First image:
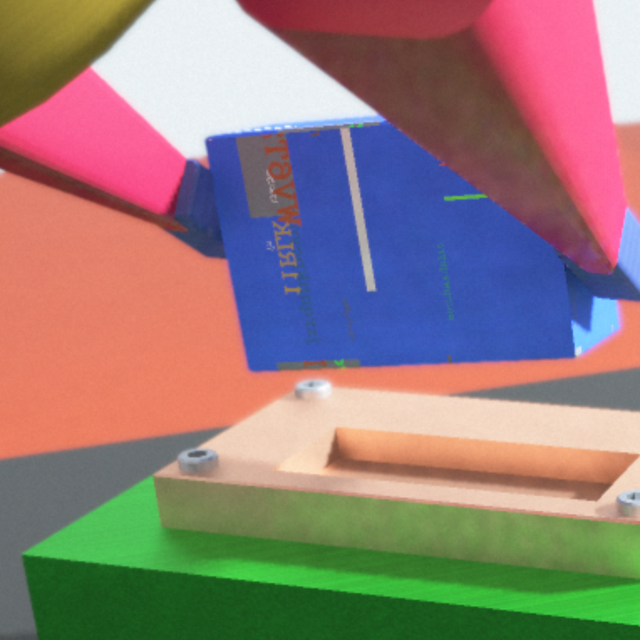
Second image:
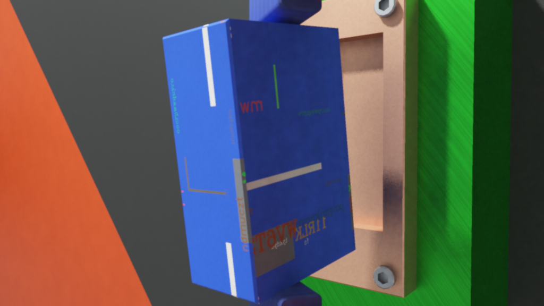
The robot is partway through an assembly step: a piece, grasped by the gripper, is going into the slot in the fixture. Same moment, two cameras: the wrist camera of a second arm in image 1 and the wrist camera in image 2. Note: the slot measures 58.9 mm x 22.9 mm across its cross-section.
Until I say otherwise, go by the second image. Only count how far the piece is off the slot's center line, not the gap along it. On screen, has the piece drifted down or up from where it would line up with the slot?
Down
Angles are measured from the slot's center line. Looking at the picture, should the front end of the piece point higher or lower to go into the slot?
lower
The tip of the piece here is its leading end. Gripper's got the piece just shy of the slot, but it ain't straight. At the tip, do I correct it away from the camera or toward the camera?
Away
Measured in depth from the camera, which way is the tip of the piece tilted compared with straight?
Toward the camera
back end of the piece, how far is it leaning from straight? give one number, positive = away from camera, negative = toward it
+4°
